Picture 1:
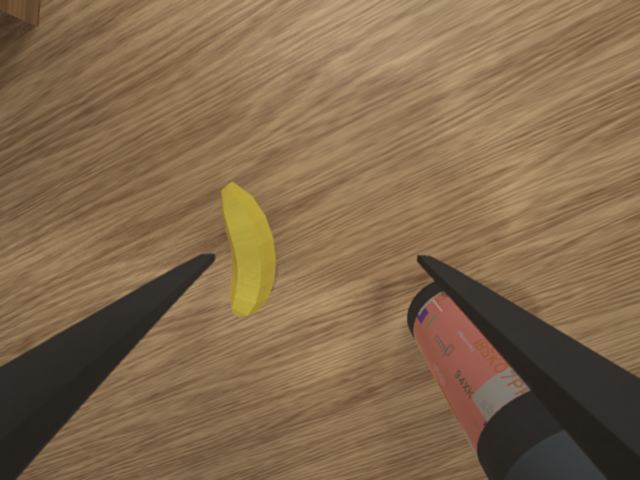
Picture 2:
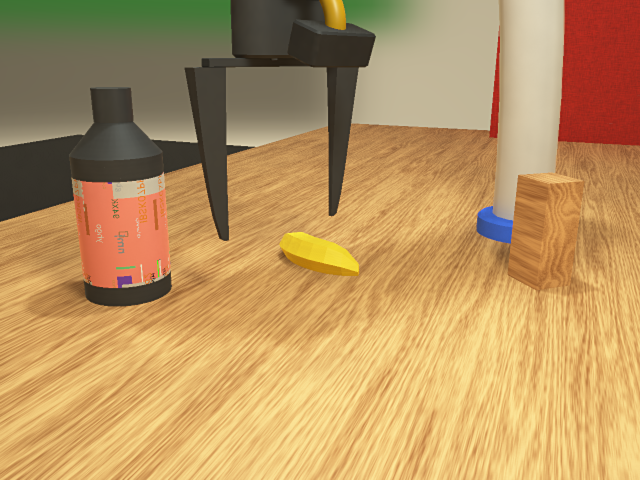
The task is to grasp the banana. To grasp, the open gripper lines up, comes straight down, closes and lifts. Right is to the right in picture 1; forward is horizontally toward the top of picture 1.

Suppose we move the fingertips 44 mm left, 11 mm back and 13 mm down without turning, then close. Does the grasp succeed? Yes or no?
No

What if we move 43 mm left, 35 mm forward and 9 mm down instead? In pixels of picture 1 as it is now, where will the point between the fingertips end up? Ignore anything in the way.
(233, 188)

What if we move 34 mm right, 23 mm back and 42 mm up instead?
(401, 349)

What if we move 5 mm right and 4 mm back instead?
(325, 264)

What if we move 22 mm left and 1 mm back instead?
(275, 258)

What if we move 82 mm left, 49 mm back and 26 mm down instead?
(195, 310)

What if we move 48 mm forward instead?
(316, 161)

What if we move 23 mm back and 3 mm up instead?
(316, 298)
